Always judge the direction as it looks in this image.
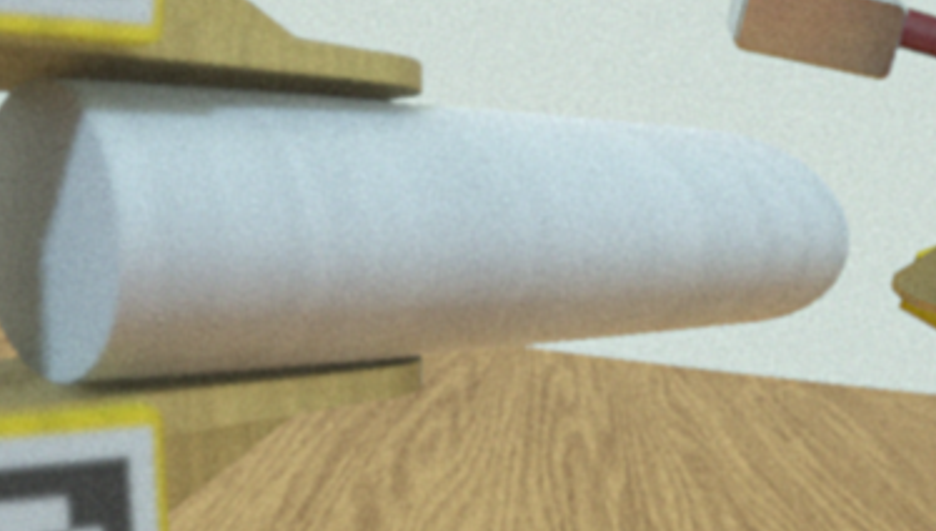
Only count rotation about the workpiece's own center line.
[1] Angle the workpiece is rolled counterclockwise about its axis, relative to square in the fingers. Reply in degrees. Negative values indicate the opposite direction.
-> -7
